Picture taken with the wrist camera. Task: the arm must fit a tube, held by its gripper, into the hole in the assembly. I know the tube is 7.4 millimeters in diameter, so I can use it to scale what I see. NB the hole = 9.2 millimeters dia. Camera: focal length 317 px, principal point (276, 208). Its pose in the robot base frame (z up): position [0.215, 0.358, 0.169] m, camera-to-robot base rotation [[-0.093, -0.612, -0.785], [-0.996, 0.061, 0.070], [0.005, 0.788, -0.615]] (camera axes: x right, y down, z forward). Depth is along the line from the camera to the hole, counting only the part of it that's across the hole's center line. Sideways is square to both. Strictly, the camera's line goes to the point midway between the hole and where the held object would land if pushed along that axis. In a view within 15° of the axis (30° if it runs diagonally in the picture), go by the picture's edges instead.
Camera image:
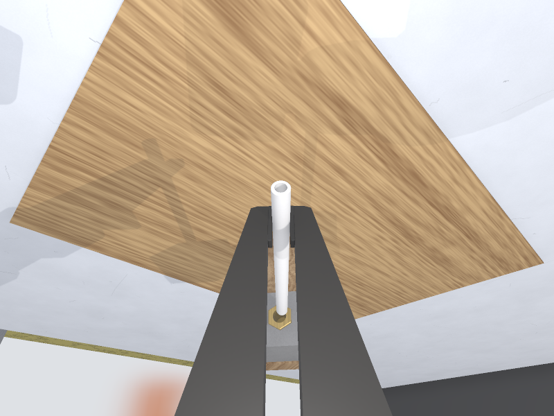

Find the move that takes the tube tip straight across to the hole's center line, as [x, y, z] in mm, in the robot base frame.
[-0.1, 2.2, 2.8]
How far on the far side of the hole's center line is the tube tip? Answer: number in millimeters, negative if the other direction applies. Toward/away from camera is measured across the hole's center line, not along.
2
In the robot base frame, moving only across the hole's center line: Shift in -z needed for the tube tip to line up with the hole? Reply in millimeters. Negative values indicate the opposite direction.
-3
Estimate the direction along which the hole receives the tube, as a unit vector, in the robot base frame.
[-1.00, -0.07, 0.00]
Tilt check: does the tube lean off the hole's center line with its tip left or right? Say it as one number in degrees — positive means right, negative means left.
-8
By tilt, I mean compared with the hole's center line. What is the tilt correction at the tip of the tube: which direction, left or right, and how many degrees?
Right, 8°
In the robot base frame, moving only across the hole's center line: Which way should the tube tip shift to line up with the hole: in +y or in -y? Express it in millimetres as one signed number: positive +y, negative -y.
2
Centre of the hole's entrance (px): (279, 315)
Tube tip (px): (281, 309)
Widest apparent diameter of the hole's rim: 14 px
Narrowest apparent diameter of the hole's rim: 13 px
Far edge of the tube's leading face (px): (279, 304)
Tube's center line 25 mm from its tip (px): (281, 294)
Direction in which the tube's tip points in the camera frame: [0.02, 0.62, 0.79]
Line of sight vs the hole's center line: 21 deg
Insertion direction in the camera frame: [0.16, 0.61, 0.78]
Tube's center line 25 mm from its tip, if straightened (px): (275, 295)
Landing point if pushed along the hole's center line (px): (282, 311)
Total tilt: 8 deg
